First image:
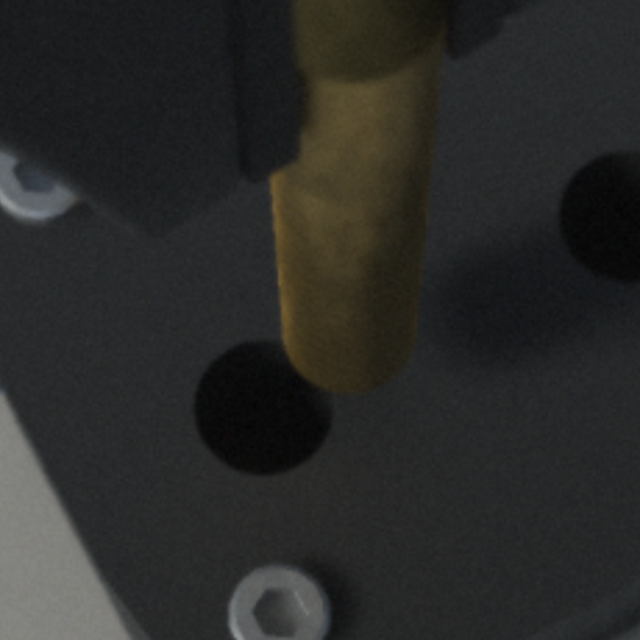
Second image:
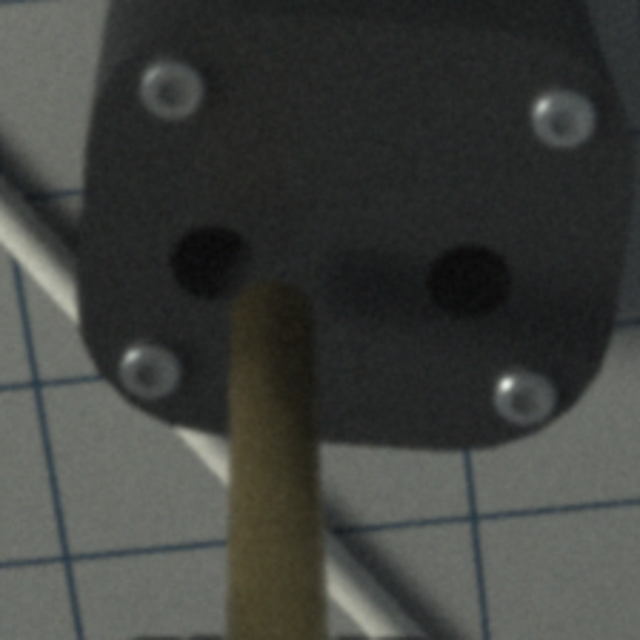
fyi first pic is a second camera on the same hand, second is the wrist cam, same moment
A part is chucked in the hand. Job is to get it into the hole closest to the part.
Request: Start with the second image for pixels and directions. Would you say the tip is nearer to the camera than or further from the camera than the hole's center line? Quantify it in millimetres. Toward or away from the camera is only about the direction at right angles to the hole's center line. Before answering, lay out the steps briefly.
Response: The second image: tip at (272, 316), hole at (212, 263)
The first image: tip at (349, 329), hole at (263, 407)
Let g be the gap along the axis, d the offset away from the second image's camera, and s the offset to the right in the second image
s ≈ 4.0 mm
In the second image it looks 3.1 mm out along the axis: 0.58 g + 0.81 d - 0.02 s = 3.1
In the first image it looks 2.7 mm out along the axis: 0.25 g - 0.87 d + 0.43 s = 2.7
Solving: g = 5.0 mm, d = 0.3 mm
So: further, 0.3 mm

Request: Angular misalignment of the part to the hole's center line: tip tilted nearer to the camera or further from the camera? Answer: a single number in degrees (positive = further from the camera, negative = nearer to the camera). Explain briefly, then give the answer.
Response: If it were straight, the part would be seen about 37° from end-on
It's seen about 37° from end-on
Its rear end leans 37 - 37 = 0°
So: 0
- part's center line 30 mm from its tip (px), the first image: (352, 44)
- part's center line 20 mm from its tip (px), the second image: (276, 561)
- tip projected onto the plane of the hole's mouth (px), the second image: (272, 267)
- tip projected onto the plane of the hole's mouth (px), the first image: (349, 362)

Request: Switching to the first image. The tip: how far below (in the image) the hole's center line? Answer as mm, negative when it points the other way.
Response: -1.9

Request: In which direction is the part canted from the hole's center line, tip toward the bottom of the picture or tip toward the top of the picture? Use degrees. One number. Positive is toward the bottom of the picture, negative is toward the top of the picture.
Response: 0
